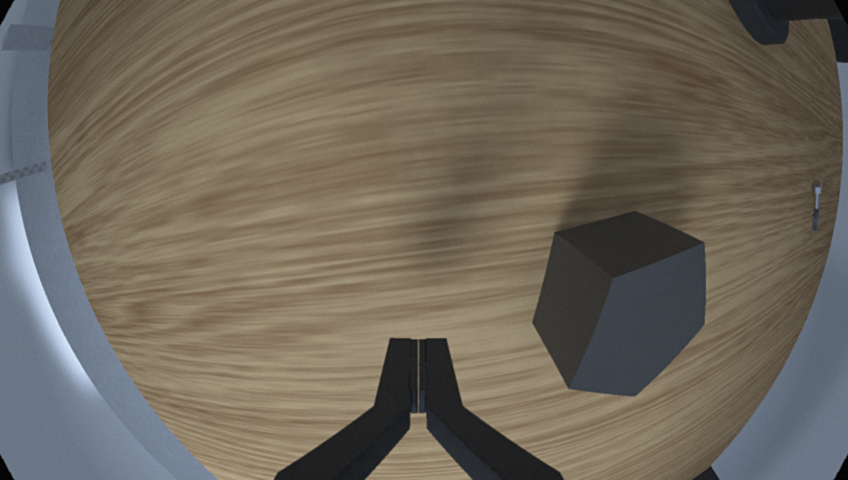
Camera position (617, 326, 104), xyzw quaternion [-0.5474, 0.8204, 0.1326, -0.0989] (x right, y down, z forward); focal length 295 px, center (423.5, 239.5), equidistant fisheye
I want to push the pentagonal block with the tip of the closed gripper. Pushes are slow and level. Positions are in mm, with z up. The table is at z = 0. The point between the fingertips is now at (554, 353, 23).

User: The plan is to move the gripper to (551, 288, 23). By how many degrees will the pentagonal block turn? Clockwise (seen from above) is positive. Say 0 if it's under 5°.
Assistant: 10

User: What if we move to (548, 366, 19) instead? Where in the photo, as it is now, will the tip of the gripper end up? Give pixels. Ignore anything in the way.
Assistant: (394, 363)

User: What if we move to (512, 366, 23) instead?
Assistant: (427, 420)

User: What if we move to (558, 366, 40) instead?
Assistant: (375, 386)

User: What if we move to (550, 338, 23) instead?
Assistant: (461, 345)
